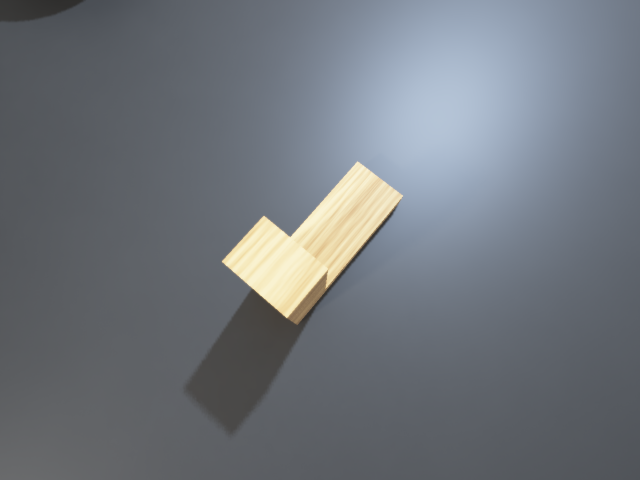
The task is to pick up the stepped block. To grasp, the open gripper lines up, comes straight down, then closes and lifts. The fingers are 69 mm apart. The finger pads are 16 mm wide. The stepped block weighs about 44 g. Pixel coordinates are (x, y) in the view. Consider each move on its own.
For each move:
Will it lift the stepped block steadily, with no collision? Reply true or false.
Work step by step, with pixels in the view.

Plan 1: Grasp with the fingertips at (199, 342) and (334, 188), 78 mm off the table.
Way in: clear.
Between the pads: nothing. They close 8 mm short of it.
Answer: false

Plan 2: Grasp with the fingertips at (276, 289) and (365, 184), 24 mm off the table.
Way in: a finger hits the stepped block at (278, 288).
Answer: false

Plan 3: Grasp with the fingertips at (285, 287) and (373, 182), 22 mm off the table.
Way in: a finger hits the stepped block at (290, 285).
Answer: false
